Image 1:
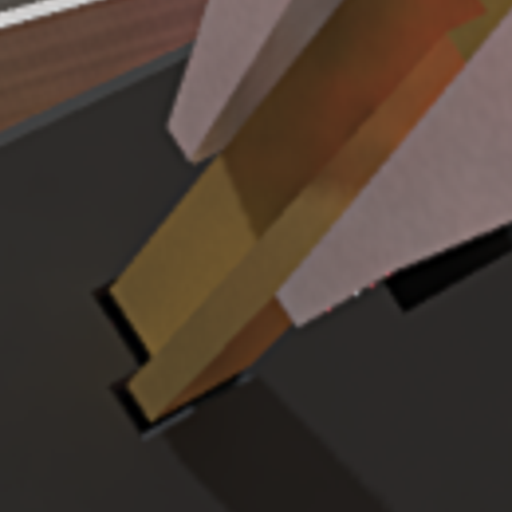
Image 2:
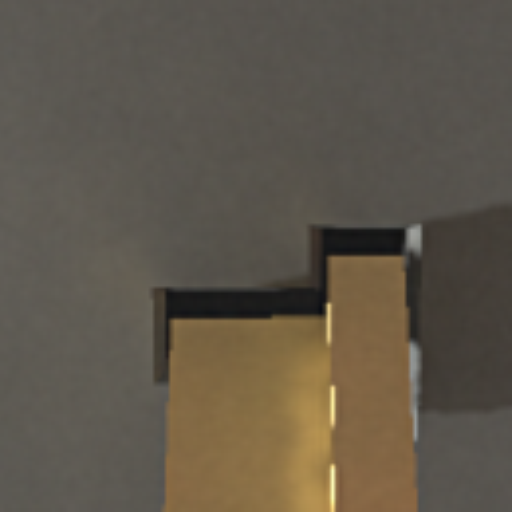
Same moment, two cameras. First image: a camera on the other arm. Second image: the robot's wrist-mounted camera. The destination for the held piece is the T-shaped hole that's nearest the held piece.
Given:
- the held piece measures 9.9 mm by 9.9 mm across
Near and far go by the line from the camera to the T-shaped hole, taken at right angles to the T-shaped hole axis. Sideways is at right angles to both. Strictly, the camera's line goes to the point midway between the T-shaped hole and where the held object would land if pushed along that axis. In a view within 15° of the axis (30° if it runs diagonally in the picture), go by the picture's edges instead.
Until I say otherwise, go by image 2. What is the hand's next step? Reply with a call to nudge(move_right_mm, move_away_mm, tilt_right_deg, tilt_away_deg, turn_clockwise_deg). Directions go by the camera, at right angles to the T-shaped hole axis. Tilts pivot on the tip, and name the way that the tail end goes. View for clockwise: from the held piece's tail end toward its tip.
nudge(0.0, 0.0, 0, 0, 0)
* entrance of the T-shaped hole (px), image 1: (158, 343)
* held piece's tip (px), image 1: (164, 337)
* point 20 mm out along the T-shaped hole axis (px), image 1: (275, 210)
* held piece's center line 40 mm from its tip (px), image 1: (442, 28)
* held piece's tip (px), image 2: (287, 351)
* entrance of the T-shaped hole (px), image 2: (286, 336)
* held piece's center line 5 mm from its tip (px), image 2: (287, 424)
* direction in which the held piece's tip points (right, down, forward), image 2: [-0.01, -0.42, 0.91]
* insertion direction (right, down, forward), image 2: [0.00, -0.42, 0.91]
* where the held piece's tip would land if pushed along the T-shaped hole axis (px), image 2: (287, 336)
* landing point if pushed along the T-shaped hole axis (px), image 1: (158, 343)
